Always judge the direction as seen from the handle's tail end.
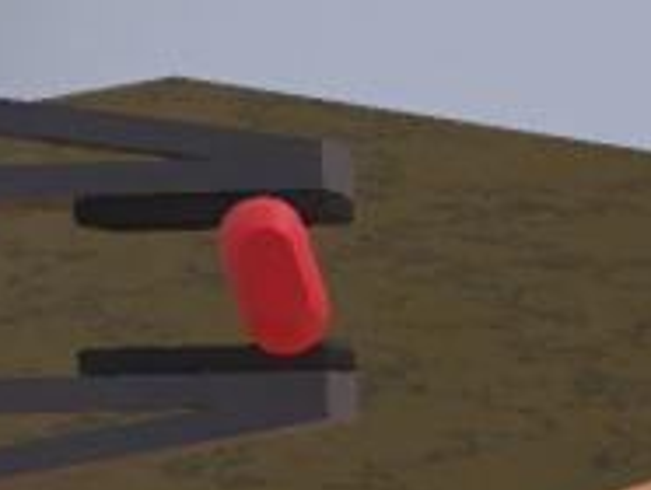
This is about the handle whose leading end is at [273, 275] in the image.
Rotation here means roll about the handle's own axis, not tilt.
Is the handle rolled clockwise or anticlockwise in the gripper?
Clockwise

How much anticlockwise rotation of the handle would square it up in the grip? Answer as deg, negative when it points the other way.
17.0
